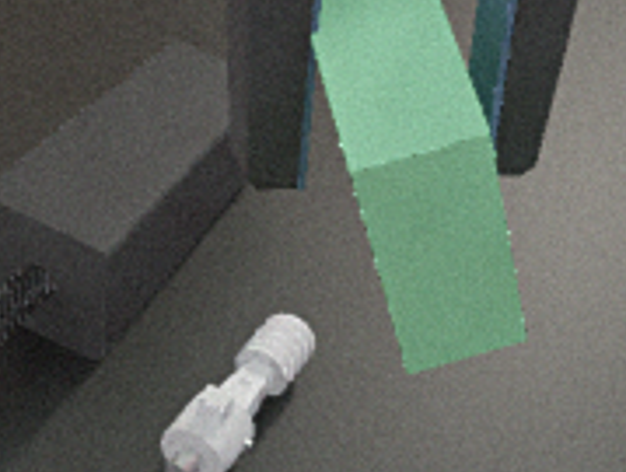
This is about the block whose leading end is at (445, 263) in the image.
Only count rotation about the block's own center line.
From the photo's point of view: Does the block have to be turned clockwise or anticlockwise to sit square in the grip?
Clockwise
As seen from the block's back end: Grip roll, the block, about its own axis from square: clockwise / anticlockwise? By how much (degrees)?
Clockwise, 21°
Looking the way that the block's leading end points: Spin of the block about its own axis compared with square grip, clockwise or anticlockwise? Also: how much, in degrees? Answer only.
Clockwise, 21°
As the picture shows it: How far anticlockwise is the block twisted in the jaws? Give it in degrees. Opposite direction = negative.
+21
